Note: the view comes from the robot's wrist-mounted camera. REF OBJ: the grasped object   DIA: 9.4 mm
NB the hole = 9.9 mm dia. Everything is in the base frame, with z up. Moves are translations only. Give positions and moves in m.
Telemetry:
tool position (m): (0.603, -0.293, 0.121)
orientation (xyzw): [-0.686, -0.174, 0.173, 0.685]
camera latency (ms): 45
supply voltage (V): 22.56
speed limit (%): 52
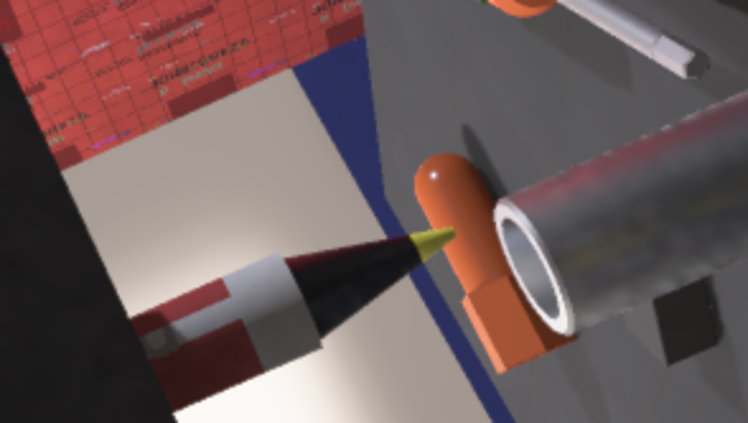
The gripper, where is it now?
(0.603, -0.293, 0.121)
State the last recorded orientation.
[-0.686, -0.174, 0.173, 0.685]
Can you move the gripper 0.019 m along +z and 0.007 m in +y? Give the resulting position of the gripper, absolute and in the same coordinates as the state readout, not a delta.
(0.603, -0.286, 0.140)
